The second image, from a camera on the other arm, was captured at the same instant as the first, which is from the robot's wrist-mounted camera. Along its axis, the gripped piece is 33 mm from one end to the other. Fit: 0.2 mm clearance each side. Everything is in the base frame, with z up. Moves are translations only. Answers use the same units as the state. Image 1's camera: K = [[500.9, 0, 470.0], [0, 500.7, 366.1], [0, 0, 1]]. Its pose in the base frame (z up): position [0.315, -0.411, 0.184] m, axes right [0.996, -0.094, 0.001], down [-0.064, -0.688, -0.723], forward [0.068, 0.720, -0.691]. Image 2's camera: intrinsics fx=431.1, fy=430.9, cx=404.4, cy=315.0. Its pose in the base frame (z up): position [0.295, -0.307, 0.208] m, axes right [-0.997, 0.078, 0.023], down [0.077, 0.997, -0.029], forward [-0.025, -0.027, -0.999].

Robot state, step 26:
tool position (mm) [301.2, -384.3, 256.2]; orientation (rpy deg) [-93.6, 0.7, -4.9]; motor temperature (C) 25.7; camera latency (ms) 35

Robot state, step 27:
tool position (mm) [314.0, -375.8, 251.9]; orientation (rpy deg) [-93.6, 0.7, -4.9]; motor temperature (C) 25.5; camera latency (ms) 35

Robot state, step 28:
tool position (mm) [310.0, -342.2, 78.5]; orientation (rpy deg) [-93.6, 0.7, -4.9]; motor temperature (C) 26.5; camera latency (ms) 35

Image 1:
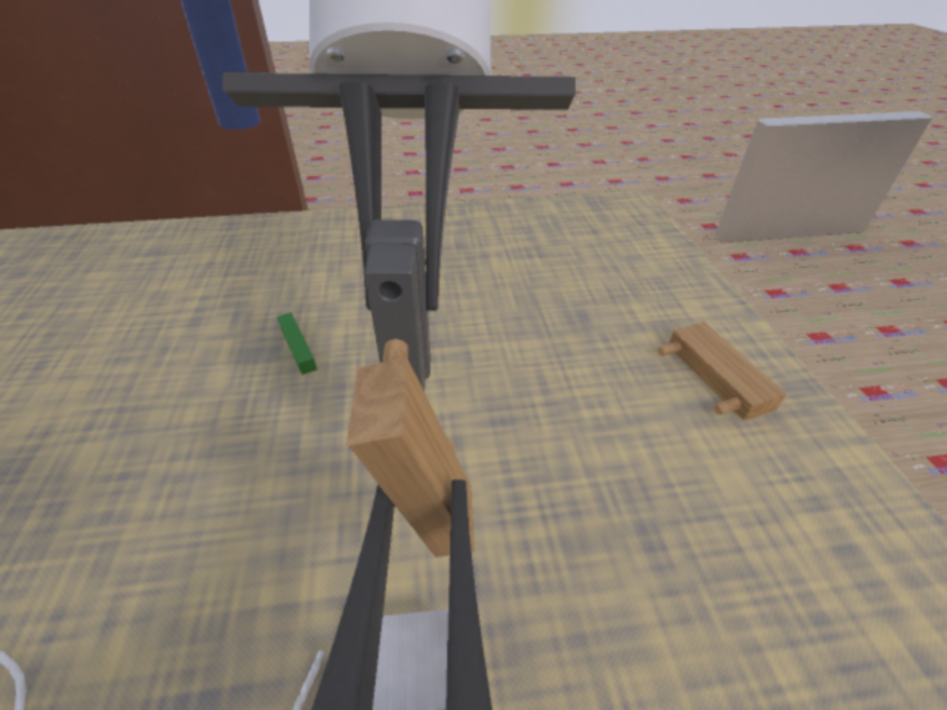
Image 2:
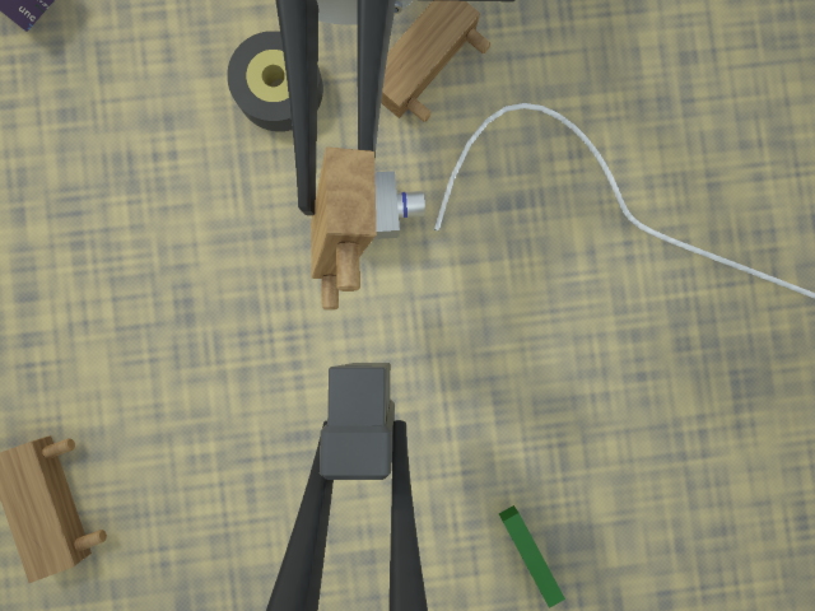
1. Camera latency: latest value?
35 ms

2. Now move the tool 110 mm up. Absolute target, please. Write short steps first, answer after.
Now at [310.0, -342.2, 78.5]
Move by [0.0, 0.0, 110.0]
x: 310.0 + 0.0 = 310.0
y: -342.2 + 0.0 = -342.2
z: 78.5 + 110.0 = 188.5
Final answer: [310.0, -342.2, 188.5]

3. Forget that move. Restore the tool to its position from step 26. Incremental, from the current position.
[-8.8, -42.1, 177.7]

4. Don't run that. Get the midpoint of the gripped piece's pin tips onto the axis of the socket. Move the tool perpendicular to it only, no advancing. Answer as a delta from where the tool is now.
[-8.7, 0.6, 1.8]
